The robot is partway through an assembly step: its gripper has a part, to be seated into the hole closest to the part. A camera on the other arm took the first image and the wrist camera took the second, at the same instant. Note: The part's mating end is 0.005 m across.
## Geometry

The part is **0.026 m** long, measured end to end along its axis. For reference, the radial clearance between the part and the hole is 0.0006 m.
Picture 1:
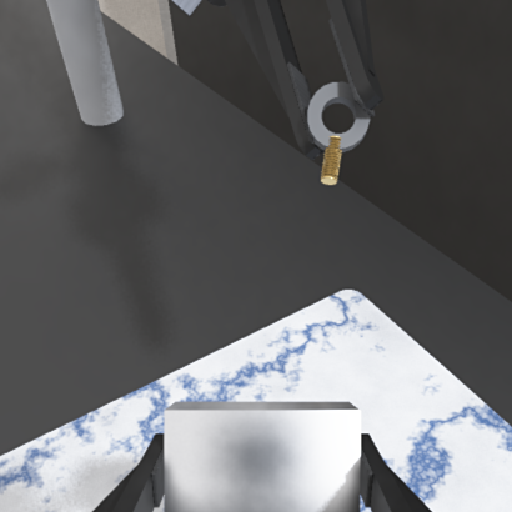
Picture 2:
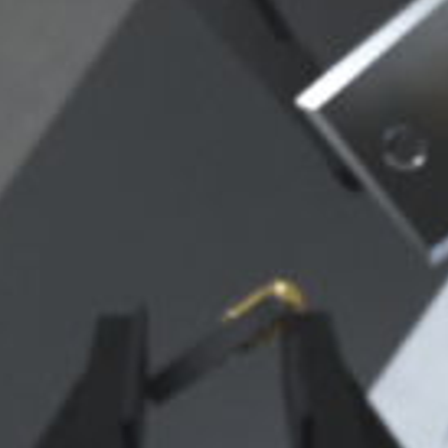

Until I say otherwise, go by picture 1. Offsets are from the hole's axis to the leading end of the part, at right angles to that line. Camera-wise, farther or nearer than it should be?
Farther
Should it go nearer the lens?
Yes
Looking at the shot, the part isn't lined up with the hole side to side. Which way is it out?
Right
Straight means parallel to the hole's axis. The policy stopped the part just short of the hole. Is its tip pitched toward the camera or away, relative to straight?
Its tip is pitched away from the camera.
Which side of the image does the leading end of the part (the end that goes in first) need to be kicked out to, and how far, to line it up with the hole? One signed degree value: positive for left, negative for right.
-9°
